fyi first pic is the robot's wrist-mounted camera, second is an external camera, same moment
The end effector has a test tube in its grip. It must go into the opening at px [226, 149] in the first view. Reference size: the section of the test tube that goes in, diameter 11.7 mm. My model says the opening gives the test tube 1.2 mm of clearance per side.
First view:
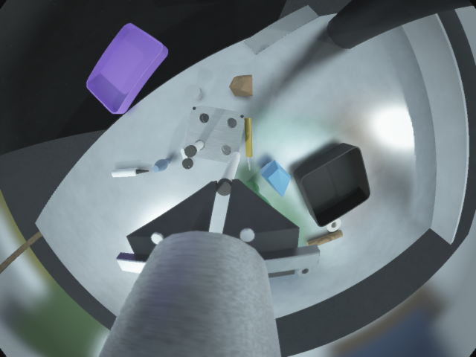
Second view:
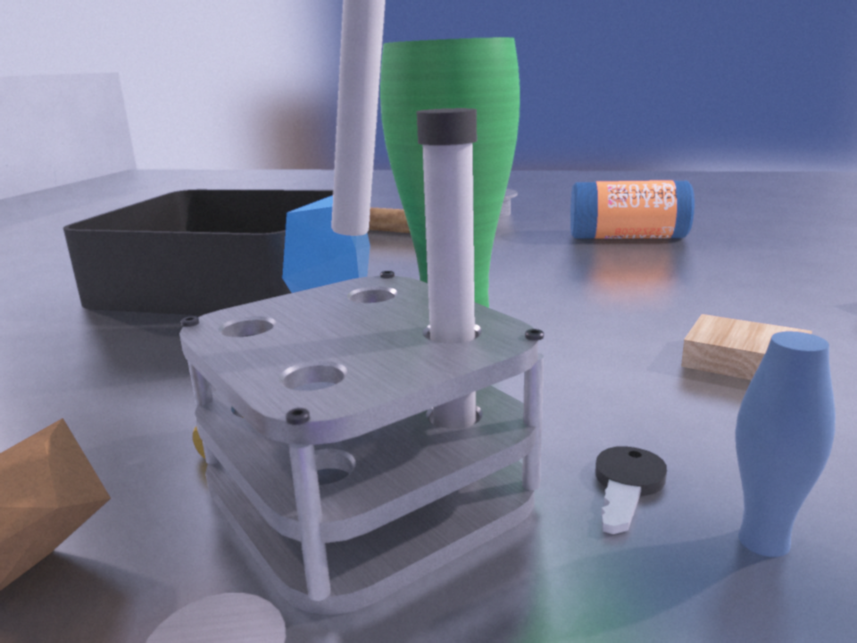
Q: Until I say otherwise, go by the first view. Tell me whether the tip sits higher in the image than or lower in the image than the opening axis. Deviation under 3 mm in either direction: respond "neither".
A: lower

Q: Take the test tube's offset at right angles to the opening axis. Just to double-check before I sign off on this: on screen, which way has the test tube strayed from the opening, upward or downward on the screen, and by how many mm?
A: Downward, 5.3 mm
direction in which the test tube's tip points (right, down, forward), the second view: [-0.10, 0.93, 0.36]
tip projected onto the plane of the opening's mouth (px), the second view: (353, 281)

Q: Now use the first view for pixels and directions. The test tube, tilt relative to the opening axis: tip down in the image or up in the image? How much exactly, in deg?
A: up, 5°

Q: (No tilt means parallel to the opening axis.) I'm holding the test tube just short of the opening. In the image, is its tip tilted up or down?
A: Up
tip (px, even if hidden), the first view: (236, 155)
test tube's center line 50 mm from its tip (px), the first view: (231, 168)

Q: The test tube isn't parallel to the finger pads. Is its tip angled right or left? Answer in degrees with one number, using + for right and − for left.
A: 6
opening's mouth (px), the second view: (372, 294)
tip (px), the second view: (349, 231)

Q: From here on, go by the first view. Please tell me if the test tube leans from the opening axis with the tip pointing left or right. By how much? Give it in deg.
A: right, 6°

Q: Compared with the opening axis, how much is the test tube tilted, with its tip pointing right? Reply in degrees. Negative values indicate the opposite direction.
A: 6
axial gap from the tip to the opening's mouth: 16.9 mm
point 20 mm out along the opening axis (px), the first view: (225, 152)
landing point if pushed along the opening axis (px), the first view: (236, 153)

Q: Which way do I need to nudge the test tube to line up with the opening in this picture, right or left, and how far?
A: Left, 14.7 mm
